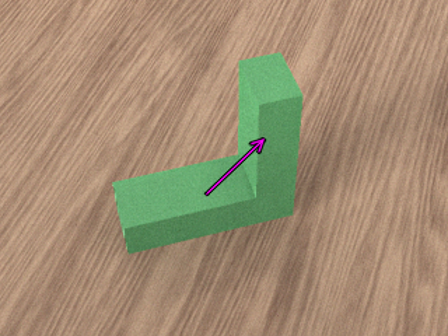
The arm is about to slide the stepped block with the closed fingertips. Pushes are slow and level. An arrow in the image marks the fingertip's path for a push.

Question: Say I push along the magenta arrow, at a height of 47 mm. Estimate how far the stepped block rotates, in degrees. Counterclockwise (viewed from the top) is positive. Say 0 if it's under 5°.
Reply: 20
